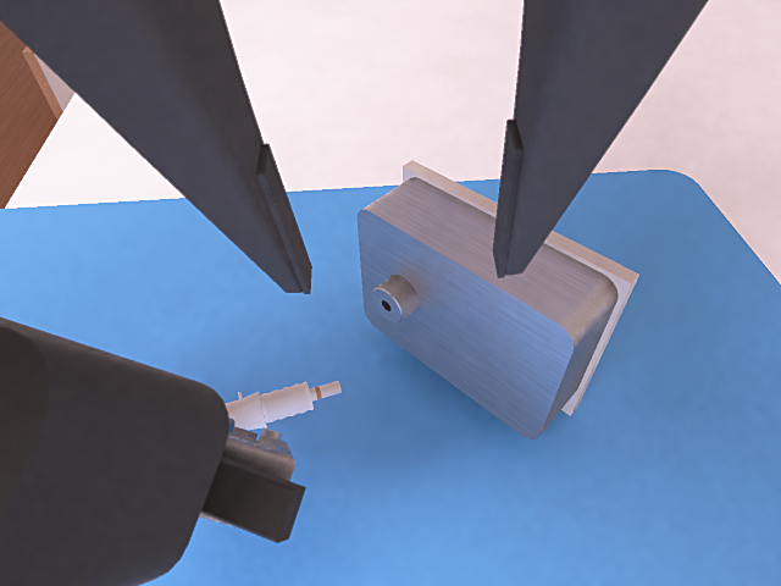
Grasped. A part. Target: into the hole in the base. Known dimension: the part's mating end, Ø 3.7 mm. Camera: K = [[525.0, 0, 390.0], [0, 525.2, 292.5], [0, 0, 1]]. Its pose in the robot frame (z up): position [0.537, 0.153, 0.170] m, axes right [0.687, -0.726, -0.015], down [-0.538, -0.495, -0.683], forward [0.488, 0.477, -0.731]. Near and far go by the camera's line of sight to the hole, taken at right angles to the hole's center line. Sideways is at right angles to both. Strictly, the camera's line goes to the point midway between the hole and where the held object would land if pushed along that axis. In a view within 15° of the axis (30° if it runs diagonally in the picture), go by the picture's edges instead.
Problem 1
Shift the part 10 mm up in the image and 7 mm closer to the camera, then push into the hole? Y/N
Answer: No. Tilt the part's rear end 24 deg down in the image and 13 deg closer to the camera, pivoting on its tip. Then make that move, and push it straight in.
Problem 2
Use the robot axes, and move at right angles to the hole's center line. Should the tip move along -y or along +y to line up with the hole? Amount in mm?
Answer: 5 mm +y
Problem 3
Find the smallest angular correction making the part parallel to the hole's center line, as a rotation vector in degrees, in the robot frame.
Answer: [0, -1, 27]
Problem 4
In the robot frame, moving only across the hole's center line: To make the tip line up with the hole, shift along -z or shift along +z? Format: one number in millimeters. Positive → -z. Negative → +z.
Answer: -11
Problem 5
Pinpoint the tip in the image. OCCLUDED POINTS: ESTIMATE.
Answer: (339, 386)
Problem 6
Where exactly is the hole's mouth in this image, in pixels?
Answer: (386, 305)
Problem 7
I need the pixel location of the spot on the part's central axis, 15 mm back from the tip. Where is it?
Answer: (290, 401)
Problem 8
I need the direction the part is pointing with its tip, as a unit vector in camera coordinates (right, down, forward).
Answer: [0.94, -0.24, 0.24]
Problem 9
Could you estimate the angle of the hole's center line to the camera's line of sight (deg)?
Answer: 62
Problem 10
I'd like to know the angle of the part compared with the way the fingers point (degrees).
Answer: 72
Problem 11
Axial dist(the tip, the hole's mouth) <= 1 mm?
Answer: No
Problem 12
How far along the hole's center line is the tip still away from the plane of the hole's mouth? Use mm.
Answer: 26 mm
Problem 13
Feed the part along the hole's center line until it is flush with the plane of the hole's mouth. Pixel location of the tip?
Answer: (398, 336)
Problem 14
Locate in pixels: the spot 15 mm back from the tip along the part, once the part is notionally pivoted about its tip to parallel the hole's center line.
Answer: (301, 419)
